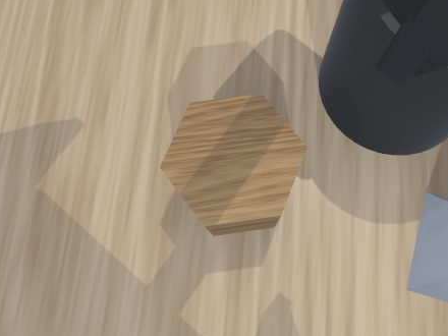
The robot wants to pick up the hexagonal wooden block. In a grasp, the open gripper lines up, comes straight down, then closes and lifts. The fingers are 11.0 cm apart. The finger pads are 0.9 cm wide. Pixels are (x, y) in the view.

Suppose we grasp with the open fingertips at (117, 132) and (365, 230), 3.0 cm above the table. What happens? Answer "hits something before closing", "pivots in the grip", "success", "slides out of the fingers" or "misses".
success
